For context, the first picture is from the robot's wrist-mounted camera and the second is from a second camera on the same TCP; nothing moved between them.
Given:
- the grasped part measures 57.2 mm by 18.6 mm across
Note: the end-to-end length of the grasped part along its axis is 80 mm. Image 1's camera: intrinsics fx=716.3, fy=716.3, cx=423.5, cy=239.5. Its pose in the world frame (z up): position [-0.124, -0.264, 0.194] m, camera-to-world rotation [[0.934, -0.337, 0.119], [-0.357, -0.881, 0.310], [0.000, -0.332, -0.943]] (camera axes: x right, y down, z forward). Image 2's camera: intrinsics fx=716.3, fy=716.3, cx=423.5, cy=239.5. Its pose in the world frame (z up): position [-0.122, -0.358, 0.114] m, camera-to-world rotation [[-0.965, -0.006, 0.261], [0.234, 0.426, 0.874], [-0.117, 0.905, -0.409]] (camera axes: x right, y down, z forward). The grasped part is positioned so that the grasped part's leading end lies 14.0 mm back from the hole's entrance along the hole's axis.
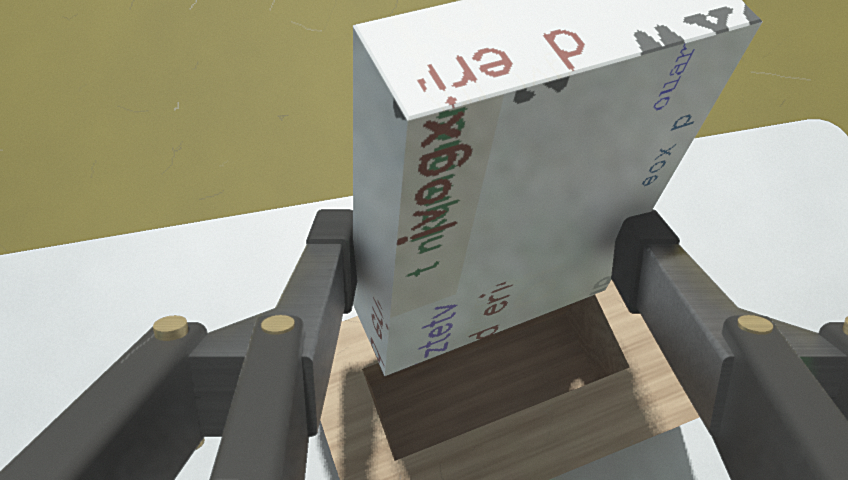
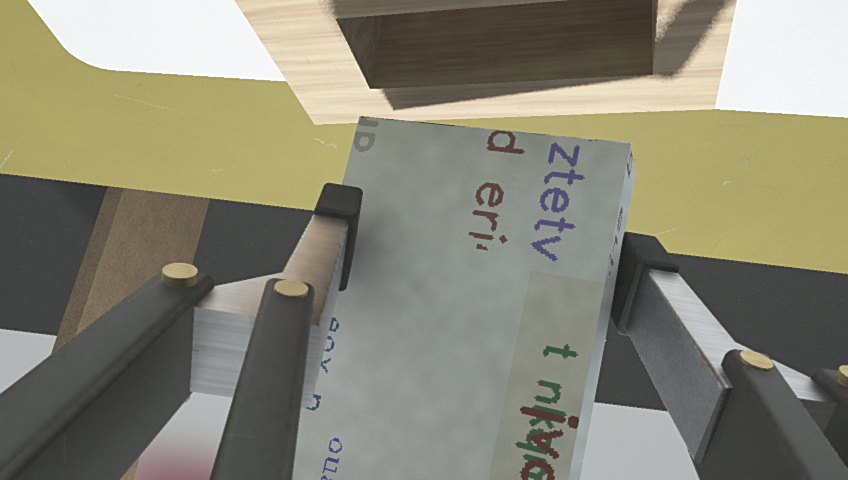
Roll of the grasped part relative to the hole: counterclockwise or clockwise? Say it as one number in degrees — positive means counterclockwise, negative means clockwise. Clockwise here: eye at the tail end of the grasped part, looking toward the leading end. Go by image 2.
3
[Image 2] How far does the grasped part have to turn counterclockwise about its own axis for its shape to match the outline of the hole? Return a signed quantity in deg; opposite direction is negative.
-3
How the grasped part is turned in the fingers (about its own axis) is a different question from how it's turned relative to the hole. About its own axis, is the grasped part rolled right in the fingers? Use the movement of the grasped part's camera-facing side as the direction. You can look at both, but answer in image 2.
no
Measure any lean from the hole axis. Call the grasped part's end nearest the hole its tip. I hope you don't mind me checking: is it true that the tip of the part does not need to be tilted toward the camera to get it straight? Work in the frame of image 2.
Yes
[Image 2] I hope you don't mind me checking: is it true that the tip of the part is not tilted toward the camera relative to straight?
No
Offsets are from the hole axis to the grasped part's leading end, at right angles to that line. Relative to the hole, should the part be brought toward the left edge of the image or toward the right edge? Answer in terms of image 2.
It should be brought toward the left edge.
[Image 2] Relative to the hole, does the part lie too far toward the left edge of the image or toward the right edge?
It lies too far toward the right edge.
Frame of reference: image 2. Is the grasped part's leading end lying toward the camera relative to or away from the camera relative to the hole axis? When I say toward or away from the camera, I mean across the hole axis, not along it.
away
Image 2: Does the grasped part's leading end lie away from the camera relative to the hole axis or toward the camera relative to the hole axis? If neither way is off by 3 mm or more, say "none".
away
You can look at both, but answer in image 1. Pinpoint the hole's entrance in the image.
(496, 368)
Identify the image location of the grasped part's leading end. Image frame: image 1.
(482, 298)
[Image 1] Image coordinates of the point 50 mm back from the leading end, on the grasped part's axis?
(523, 160)
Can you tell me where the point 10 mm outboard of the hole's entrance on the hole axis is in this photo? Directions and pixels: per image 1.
(500, 361)
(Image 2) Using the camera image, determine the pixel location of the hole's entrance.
(496, 47)
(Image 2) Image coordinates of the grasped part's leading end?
(496, 144)
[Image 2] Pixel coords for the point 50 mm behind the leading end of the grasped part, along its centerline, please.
(444, 376)
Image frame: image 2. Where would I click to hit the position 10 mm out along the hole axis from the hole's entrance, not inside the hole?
(492, 87)
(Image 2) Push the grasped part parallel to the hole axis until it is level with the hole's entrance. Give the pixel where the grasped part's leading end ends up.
(500, 90)
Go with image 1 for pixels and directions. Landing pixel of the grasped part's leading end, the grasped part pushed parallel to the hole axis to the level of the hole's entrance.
(477, 312)
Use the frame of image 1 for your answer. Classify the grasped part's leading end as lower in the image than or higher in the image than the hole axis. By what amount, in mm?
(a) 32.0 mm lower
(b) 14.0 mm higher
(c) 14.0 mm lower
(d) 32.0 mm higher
b
